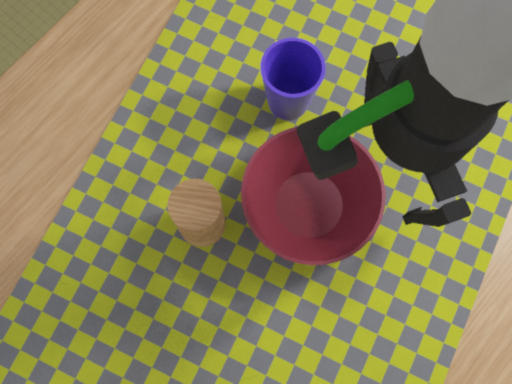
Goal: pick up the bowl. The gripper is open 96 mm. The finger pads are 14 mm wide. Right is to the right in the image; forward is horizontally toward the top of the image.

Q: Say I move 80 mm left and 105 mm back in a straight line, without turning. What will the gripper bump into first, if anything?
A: The bowl
